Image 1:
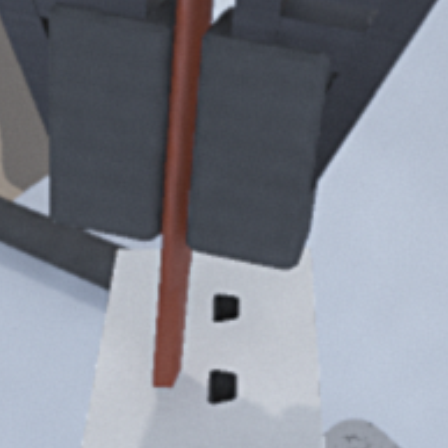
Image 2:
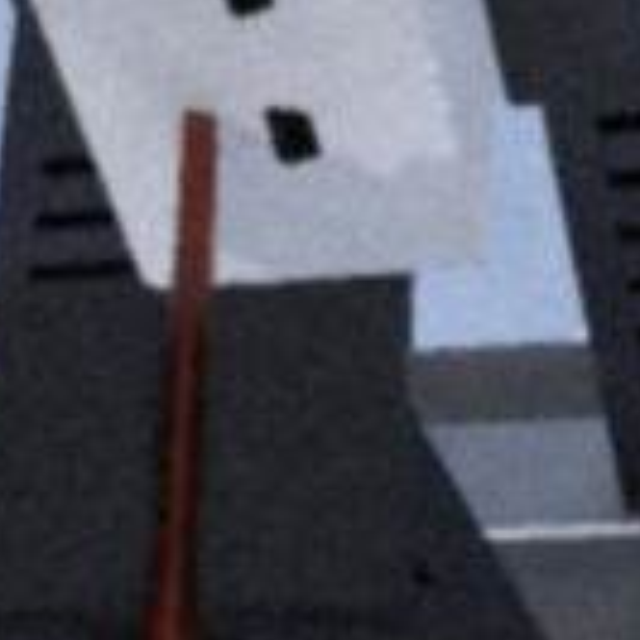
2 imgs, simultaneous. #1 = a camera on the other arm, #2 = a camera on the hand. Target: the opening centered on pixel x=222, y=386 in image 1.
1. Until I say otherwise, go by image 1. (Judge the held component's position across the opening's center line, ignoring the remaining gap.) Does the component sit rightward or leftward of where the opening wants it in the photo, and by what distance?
Leftward, 4.8 mm

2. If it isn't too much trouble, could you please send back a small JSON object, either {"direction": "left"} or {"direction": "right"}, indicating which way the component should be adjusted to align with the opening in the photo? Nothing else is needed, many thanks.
{"direction": "right"}

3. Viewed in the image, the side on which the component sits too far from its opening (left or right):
Left

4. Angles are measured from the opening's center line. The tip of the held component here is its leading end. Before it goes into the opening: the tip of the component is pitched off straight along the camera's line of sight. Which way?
Toward the lens

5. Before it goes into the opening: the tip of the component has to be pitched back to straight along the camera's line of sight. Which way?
Away from the lens

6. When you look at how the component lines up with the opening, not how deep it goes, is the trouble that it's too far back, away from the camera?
Yes

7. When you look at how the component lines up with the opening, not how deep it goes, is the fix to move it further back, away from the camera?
No

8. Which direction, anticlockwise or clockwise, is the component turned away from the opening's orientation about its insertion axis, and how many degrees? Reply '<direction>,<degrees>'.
clockwise,13

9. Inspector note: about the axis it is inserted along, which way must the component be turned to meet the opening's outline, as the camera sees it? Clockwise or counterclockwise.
counterclockwise

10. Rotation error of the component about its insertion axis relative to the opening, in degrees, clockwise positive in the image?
+13

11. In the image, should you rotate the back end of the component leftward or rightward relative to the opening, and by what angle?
Leftward, 7°

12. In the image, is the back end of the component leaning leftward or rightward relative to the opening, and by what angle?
Rightward, 7°
